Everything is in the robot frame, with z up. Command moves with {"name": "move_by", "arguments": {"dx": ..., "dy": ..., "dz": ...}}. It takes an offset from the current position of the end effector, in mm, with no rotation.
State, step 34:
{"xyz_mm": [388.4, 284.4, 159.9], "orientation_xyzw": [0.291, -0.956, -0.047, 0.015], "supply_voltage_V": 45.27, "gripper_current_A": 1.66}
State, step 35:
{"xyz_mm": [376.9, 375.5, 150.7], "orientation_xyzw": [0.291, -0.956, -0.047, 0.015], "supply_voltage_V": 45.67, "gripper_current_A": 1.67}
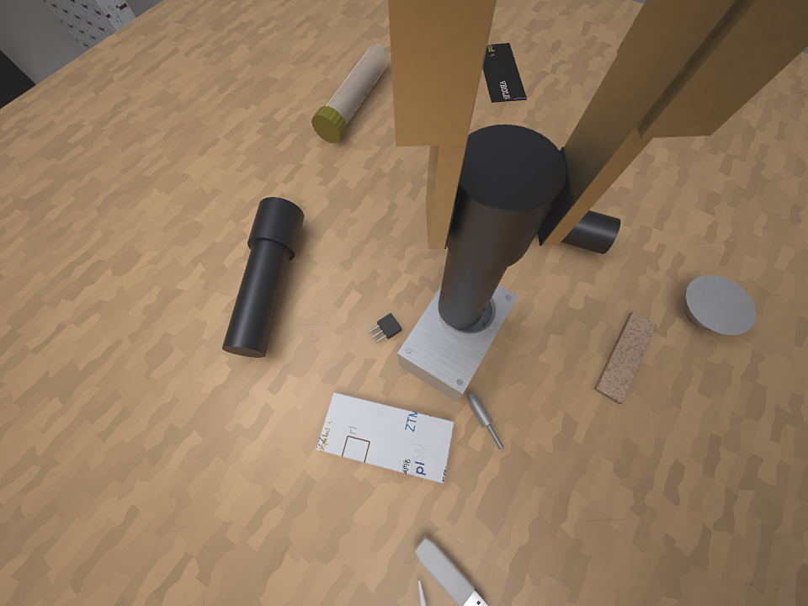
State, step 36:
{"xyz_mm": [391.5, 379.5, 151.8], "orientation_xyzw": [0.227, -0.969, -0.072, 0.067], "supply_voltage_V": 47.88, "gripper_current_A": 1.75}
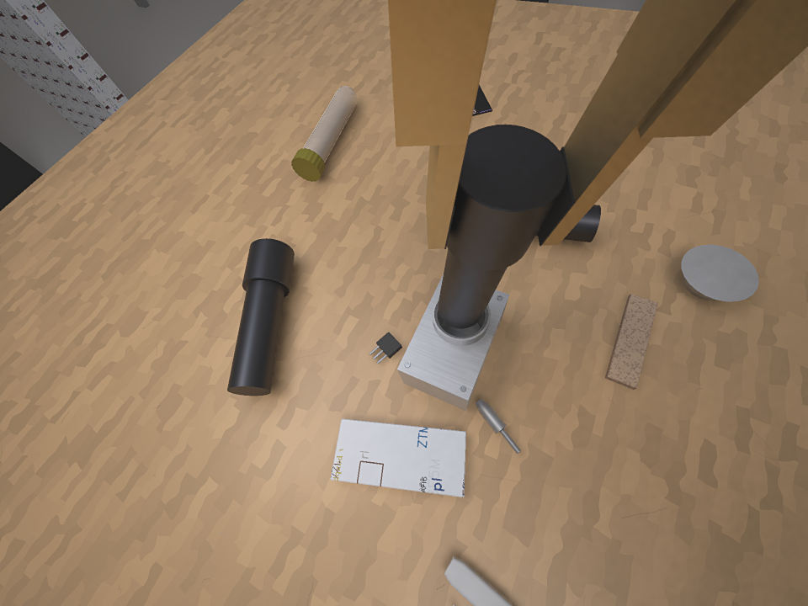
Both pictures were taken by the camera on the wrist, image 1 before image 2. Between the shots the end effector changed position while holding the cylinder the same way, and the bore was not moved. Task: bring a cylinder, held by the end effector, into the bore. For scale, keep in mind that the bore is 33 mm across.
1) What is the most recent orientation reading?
[0.227, -0.969, -0.072, 0.067]
